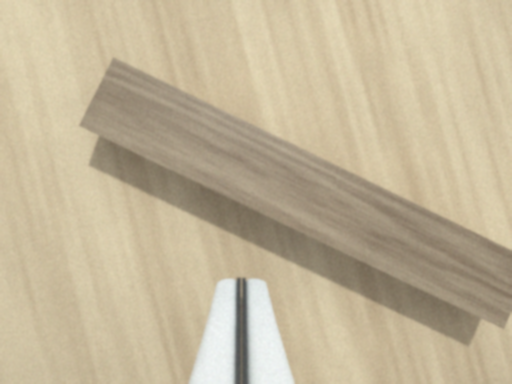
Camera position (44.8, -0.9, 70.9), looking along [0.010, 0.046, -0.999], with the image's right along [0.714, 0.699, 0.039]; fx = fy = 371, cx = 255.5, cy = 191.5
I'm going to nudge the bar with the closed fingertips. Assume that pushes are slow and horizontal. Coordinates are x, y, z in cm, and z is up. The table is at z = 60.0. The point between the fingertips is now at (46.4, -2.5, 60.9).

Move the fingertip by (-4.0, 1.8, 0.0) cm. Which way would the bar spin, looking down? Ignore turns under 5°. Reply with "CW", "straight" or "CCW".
CW

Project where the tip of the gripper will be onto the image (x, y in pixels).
(181, 133)

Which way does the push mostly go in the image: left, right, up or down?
up

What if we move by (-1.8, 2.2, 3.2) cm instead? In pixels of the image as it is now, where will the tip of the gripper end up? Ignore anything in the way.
(256, 169)
